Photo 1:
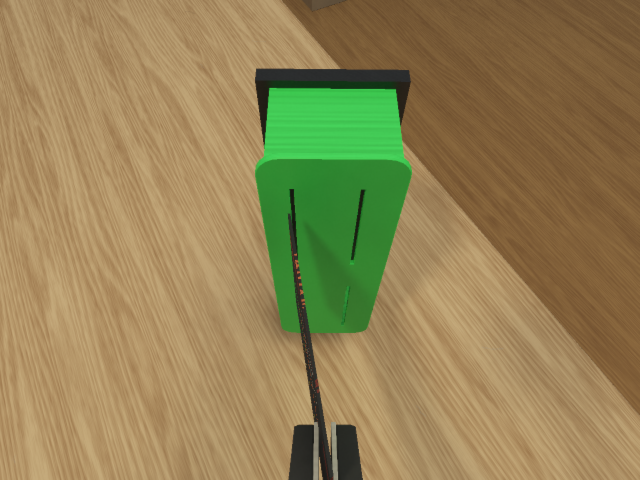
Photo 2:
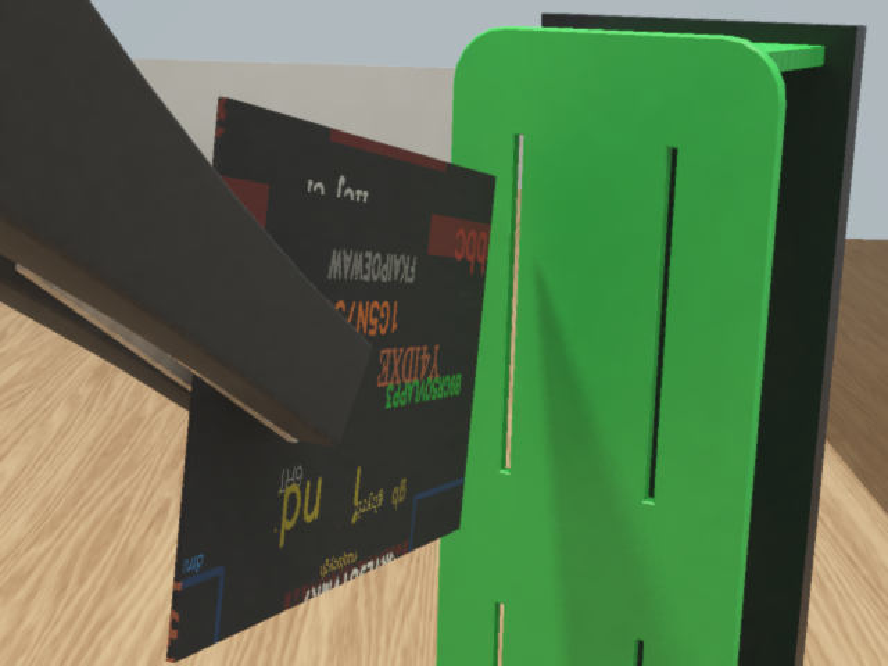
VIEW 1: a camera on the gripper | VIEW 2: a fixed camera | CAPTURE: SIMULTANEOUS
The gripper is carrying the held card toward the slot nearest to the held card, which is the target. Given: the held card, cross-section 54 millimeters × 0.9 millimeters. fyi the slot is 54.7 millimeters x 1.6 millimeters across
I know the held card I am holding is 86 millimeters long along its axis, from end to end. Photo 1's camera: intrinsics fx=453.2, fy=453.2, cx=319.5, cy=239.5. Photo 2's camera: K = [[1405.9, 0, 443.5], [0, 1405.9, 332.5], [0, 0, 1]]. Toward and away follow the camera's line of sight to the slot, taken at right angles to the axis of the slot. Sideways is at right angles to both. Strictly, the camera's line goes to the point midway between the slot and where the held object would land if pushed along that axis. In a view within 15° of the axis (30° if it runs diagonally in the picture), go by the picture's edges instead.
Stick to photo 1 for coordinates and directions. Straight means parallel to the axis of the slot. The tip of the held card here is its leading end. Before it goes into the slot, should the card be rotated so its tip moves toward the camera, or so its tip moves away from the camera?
It should be rotated so its tip moves toward the camera.

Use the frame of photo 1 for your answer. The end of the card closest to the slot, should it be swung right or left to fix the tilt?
It should be swung right.

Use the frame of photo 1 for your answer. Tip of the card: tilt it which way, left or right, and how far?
8° to the right

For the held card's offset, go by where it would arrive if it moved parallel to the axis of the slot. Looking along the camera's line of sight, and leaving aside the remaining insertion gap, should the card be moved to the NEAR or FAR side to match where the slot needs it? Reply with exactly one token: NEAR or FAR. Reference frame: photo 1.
NEAR

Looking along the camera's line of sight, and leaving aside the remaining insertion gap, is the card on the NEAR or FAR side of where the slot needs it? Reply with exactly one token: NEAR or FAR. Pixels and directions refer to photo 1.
FAR

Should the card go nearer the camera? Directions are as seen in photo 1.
Yes
